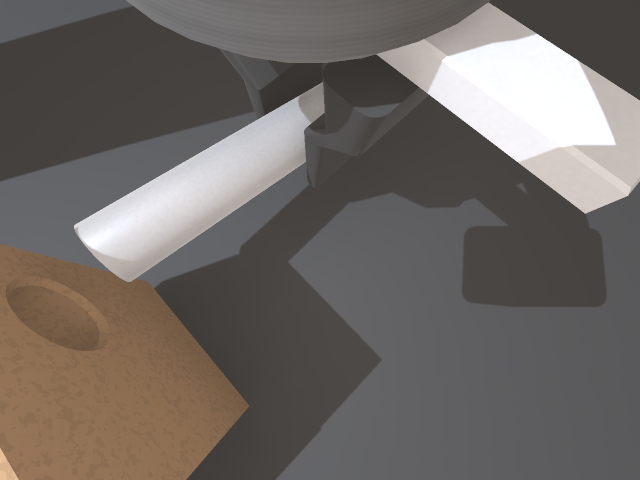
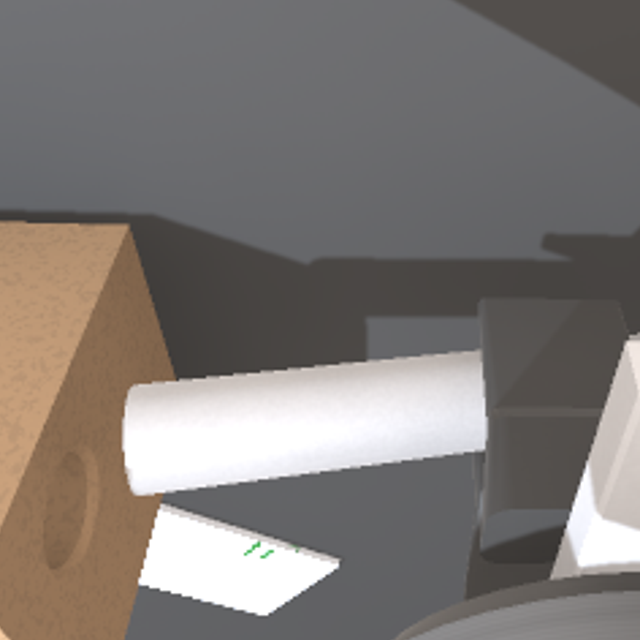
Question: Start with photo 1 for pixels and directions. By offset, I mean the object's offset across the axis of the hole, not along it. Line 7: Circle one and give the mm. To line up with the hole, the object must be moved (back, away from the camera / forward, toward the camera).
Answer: Forward, toward the camera, 10 mm
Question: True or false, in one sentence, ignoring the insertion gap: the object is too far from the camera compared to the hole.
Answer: True, it is too far from the camera.
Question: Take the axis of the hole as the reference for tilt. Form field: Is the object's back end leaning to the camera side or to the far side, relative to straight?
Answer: The back end leans 7° to the far side.
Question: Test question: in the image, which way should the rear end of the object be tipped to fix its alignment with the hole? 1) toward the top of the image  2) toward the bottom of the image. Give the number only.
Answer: 1
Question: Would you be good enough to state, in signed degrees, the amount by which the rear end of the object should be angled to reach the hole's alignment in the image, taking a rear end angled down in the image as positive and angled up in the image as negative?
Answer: -6°
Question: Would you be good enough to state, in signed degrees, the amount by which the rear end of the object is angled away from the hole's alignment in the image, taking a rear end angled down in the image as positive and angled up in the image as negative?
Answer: +6°
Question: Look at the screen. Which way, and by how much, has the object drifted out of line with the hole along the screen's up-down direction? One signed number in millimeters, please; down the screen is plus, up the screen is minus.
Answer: -4 mm
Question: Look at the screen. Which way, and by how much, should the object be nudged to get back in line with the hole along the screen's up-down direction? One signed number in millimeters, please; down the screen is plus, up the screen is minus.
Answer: +4 mm
